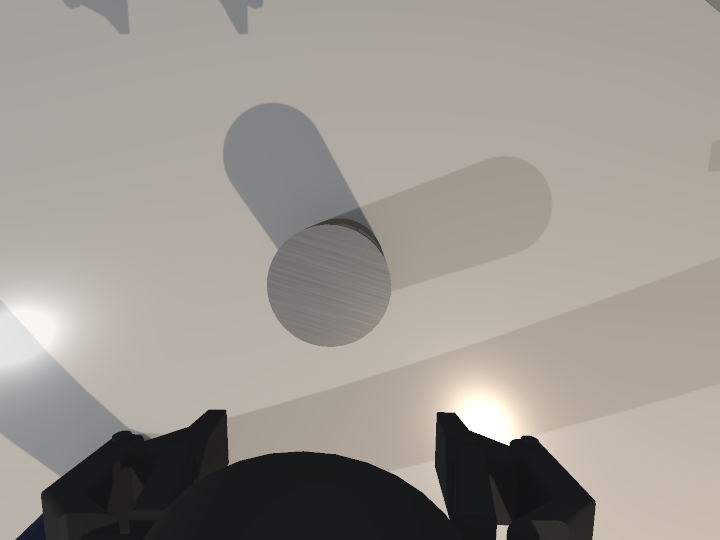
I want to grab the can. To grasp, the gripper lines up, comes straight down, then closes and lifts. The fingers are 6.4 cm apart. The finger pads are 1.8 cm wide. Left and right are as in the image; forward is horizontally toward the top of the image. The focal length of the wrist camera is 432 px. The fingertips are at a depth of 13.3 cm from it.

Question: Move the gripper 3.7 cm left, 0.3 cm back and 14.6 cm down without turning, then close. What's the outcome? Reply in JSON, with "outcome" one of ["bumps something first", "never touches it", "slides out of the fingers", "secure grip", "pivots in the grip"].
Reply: {"outcome": "bumps something first"}

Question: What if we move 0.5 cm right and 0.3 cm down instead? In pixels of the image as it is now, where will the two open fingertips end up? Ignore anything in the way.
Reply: (246, 431) and (449, 434)
